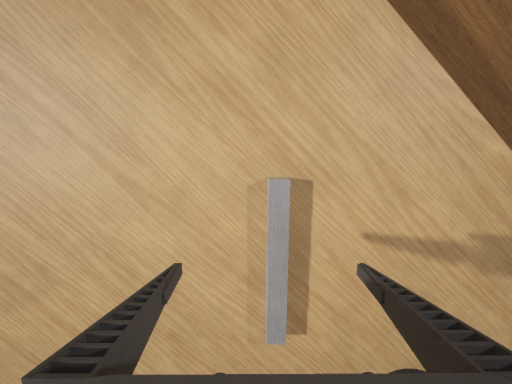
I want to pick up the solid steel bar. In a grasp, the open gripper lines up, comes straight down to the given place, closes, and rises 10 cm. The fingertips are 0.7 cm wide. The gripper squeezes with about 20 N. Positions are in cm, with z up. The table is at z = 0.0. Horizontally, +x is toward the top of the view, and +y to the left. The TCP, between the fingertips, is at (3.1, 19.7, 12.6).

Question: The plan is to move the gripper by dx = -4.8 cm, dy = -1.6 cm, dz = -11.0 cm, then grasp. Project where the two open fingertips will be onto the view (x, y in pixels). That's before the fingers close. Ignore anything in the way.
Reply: (229, 261) and (326, 262)

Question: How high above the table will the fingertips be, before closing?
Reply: 1.6 cm

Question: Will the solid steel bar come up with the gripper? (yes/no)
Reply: yes
